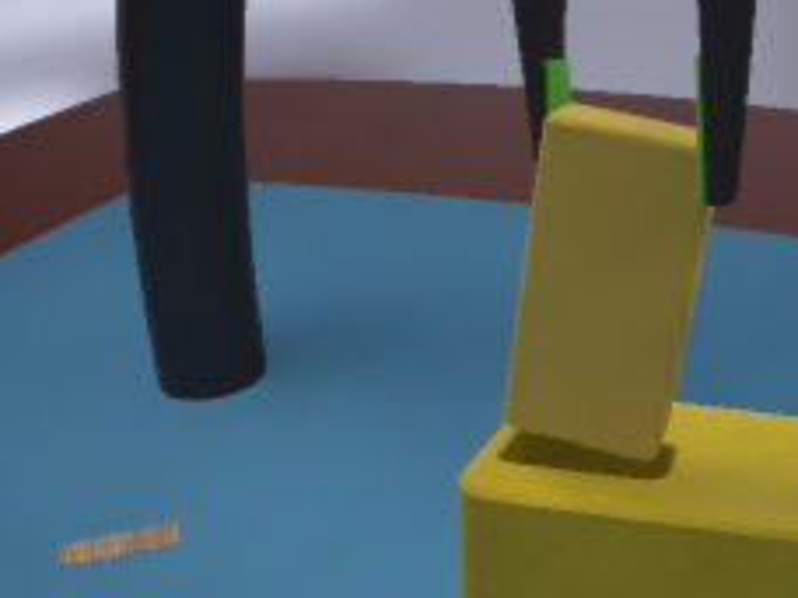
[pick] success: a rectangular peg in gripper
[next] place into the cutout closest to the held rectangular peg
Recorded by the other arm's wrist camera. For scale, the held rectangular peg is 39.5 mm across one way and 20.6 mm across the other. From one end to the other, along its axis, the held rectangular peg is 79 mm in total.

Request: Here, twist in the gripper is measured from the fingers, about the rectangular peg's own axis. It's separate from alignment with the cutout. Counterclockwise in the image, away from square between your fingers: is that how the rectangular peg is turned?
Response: Yes
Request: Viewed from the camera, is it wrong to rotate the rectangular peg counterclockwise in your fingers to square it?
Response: Yes
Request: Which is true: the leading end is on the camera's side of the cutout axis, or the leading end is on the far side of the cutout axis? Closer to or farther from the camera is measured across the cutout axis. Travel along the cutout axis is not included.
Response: camera's side
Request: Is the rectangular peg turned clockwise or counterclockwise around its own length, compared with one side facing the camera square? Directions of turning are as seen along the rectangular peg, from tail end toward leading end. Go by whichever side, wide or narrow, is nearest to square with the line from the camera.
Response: clockwise
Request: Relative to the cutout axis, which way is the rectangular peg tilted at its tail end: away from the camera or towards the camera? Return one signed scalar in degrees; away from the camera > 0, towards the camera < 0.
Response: -6
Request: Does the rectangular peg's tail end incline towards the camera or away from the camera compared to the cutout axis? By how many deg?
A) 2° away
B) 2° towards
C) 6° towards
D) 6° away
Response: C
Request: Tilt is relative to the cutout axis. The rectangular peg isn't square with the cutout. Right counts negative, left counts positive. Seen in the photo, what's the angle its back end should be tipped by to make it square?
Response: 7°
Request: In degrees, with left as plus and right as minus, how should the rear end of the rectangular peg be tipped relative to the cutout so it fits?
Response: +7°
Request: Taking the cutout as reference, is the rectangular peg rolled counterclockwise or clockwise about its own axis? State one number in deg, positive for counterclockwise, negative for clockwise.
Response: 0
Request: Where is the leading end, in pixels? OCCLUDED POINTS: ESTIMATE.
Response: [585, 428]
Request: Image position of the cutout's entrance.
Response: [588, 450]
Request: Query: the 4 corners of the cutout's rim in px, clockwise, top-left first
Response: [523, 423], [680, 442], [662, 480], [493, 459]
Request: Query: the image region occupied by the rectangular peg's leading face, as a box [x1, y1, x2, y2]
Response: [505, 395, 662, 463]
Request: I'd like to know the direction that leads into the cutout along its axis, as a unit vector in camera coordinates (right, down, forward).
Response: [-0.03, 0.90, 0.43]
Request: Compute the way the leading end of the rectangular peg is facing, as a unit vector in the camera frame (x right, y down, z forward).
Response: [-0.16, 0.84, 0.51]
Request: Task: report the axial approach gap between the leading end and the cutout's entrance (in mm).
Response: 9.6 mm
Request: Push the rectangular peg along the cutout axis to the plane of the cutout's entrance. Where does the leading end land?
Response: [584, 462]
